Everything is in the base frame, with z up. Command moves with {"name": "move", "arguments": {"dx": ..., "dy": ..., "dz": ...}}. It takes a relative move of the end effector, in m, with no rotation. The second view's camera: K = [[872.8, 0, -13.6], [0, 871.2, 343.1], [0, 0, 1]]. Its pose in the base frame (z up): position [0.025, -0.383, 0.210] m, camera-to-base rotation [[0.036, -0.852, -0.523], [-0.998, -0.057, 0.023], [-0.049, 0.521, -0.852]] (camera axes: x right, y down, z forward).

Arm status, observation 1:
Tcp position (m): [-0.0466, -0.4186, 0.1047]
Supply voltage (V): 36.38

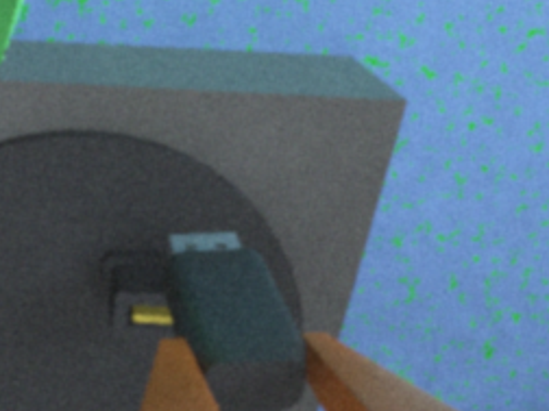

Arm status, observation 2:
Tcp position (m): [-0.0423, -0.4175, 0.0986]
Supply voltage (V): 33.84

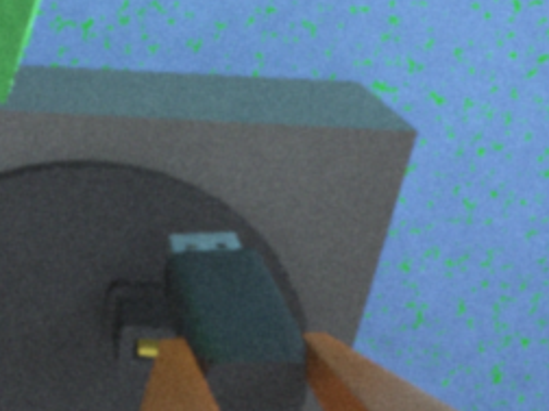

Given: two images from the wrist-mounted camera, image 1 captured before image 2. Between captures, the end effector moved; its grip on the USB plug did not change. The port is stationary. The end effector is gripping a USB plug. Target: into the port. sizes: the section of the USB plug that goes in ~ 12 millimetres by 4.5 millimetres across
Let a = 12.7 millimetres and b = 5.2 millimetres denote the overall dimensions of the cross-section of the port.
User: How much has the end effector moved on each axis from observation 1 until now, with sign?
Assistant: [0.0043, 0.0011, -0.0061]
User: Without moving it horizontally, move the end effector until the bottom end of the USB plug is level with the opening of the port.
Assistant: {"name": "move", "arguments": {"dx": 0.0000, "dy": 0.0000, "dz": -0.0037}}
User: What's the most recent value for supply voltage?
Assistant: 33.84 V
